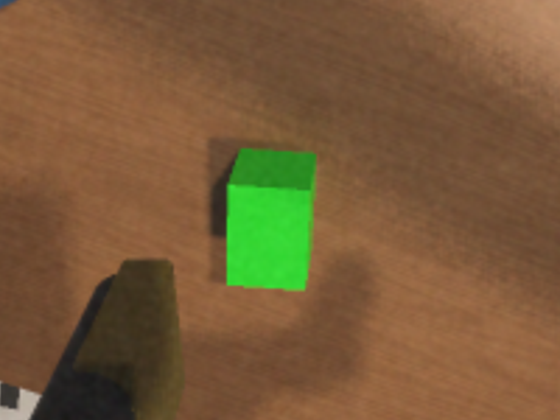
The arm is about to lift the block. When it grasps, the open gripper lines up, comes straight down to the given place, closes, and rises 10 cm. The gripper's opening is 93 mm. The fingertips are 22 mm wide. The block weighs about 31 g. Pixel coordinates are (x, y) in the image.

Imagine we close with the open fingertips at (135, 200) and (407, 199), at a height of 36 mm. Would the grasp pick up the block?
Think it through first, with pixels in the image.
Way in: clear.
Between the pads: nothing. They close 7 mm short of it.
Answer: No.
